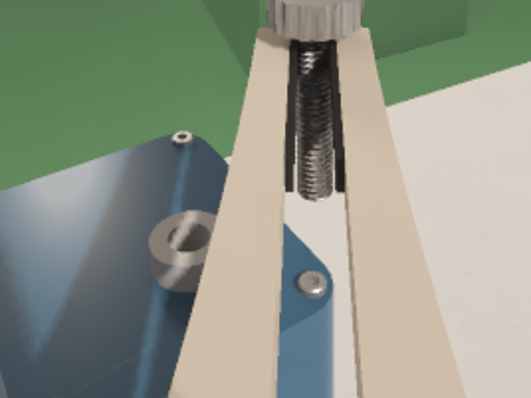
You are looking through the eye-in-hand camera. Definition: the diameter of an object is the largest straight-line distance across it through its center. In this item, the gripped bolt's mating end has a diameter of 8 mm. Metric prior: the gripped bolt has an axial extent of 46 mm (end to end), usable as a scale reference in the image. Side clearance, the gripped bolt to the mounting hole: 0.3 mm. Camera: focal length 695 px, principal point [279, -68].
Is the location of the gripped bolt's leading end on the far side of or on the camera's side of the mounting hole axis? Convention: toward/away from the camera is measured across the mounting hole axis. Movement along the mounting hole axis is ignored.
far side

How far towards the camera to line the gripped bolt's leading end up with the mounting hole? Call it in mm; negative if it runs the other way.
+8.6

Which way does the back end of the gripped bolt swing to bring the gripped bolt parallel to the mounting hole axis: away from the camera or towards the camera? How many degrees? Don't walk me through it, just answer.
towards, 0.1 deg

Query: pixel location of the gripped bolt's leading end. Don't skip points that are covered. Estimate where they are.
[314, 190]

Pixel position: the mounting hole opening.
[189, 237]

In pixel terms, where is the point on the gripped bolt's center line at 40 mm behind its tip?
[314, 18]

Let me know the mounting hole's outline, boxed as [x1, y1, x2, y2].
[167, 222, 210, 252]

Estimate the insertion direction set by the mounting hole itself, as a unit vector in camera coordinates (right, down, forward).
[0.02, 0.96, 0.28]

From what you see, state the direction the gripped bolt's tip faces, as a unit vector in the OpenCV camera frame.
[0.02, 0.96, 0.28]

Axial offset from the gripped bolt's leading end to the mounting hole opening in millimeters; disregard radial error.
2.9 mm

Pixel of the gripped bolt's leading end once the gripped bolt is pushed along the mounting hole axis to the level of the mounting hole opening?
[315, 202]

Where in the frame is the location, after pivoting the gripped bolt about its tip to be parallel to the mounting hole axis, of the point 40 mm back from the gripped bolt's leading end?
[313, 19]

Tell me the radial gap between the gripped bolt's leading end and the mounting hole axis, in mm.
28.0 mm
